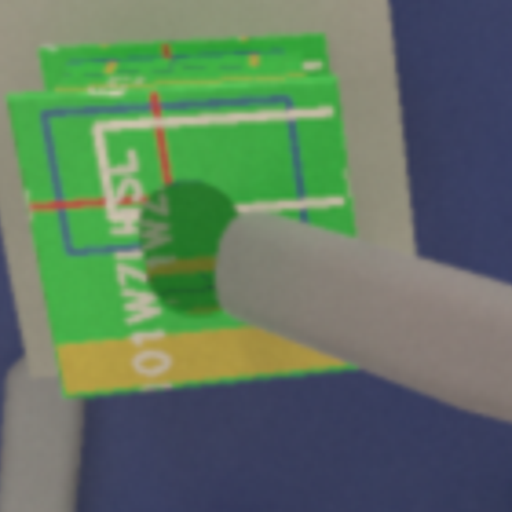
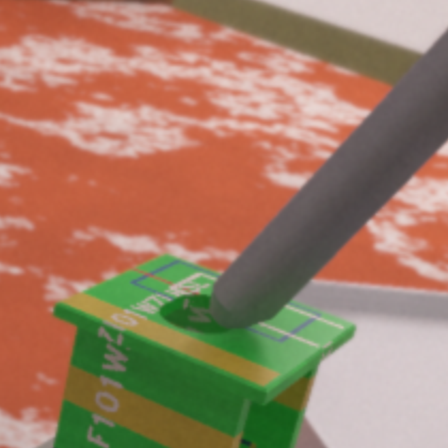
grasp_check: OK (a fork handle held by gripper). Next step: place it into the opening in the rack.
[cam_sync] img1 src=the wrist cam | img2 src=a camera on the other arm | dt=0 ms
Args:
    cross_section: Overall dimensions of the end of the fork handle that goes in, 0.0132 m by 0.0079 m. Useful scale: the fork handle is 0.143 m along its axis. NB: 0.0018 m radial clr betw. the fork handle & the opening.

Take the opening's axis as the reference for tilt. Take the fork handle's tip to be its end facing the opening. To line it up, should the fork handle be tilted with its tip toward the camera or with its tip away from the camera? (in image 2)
Tilt it 9° with its tip toward the camera.
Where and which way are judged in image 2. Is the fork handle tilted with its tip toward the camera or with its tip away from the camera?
It's tilted 9° with its tip away from the camera.
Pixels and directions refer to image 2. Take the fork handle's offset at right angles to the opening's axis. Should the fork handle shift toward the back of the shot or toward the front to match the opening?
Toward the back
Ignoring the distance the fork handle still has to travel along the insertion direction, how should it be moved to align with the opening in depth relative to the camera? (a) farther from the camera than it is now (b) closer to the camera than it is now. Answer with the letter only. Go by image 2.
a
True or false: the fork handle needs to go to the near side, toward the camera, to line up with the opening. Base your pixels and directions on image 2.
False
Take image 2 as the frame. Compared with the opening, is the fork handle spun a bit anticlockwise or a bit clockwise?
clockwise
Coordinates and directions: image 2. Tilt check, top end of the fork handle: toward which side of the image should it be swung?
Left
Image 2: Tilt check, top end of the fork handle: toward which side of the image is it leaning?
Right
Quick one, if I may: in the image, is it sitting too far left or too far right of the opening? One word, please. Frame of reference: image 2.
right
